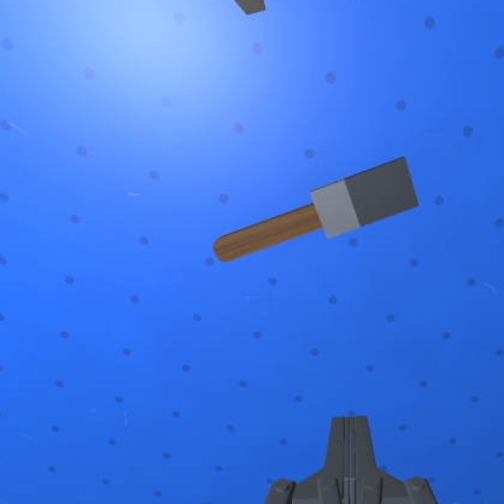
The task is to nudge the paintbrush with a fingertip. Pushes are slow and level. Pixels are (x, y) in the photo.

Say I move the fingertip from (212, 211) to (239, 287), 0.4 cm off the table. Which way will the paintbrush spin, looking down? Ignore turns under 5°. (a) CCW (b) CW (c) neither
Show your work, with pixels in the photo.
In the photo, it goes mostly down.
The center of mass is at (323, 213).
The push's line passes left of the center of mass.
Pushing down, left of the center of mass, turns it counterclockwise.
Answer: a
